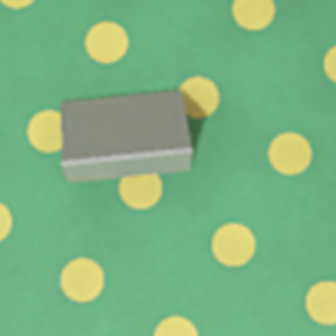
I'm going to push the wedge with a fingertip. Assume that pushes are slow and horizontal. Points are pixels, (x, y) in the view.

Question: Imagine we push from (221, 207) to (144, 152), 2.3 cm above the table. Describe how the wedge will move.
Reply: It slides, and turns counterclockwise by about 20° (seen from above).
